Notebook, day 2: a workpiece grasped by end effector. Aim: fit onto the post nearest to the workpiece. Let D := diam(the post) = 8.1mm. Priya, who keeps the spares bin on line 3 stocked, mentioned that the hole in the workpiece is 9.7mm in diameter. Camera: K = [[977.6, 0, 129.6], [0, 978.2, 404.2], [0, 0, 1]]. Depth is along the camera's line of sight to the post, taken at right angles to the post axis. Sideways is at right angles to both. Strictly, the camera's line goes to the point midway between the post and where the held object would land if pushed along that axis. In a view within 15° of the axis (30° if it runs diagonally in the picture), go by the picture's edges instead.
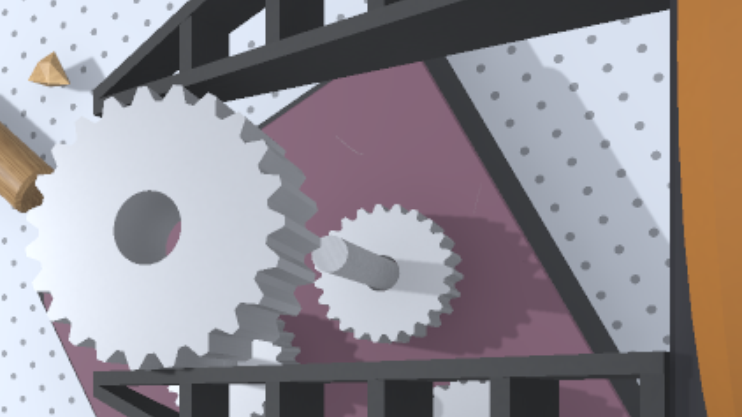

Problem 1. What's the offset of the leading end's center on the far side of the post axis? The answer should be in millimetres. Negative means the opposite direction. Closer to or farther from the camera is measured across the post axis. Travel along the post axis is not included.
-5
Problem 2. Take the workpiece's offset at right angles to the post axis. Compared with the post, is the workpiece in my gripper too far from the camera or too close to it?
It's too close to the camera.
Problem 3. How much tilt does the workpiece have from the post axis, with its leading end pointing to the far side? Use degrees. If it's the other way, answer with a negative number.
1
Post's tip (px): [329, 253]
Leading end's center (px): [196, 247]
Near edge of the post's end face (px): [346, 259]
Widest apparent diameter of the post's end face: 38 px
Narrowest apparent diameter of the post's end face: 35 px
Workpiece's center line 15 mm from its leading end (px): [155, 230]
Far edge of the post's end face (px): [312, 248]
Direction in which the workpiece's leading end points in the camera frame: [0.43, 0.00, 0.90]
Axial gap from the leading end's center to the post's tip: 81 mm
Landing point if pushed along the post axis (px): [341, 287]
